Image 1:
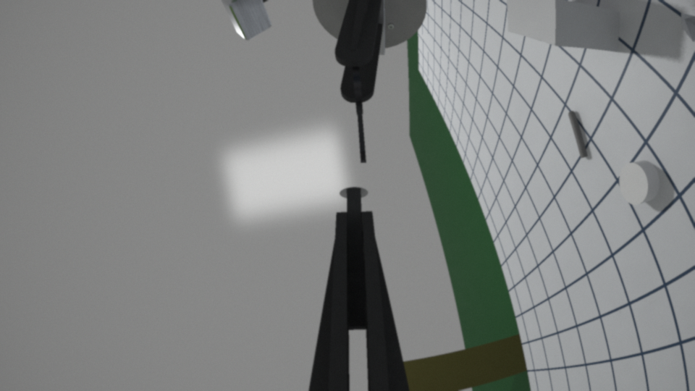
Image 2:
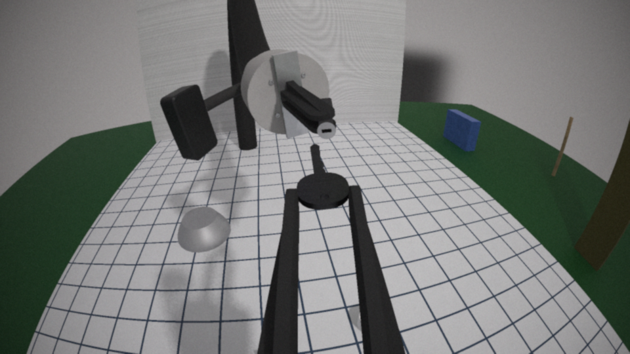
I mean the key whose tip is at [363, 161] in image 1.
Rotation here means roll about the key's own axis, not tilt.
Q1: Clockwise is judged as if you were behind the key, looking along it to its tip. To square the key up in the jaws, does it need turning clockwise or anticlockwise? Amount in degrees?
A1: 0.0°
